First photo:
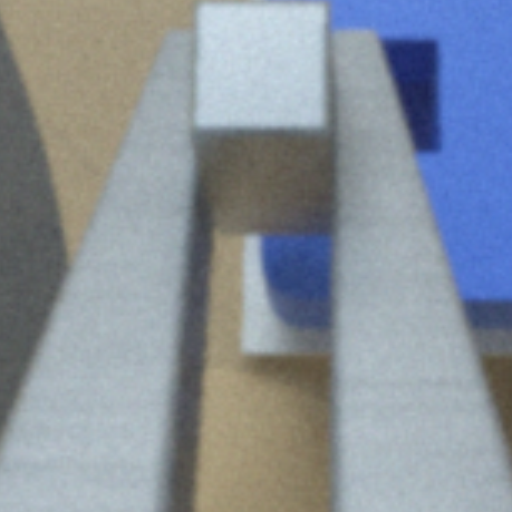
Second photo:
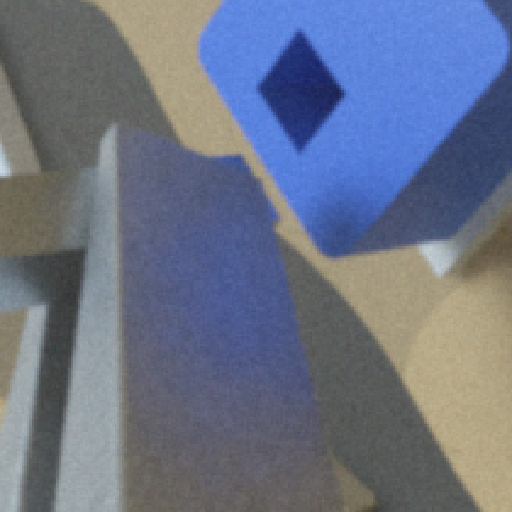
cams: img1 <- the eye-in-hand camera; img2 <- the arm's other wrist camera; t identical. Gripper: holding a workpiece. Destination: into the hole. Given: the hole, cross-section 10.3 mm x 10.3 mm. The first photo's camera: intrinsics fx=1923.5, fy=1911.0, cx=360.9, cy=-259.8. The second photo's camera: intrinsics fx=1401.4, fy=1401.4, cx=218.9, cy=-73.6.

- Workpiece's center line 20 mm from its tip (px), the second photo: (98,231)
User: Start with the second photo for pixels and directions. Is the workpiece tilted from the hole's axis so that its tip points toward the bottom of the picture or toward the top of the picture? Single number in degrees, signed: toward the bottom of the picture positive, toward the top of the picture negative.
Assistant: 0
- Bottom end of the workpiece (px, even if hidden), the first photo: (276,180)
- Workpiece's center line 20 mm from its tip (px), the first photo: (268,124)
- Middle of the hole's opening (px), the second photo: (299,91)
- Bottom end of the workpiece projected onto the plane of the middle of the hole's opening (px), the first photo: (279,202)
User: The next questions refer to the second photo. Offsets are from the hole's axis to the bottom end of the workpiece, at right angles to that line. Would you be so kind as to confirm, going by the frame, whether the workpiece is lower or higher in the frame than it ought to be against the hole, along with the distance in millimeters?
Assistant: Lower, 12.8 mm
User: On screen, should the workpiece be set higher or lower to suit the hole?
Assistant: higher
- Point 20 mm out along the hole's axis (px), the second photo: (165,98)
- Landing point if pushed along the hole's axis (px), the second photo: (302,205)
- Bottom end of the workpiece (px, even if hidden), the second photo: (244,212)
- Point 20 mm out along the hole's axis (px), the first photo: (387,32)
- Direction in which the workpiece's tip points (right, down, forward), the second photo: [0.74, 0.04, 0.67]
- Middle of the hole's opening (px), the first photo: (381,94)
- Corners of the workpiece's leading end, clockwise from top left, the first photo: (228,131), (326,131), (325,230), (225,230)
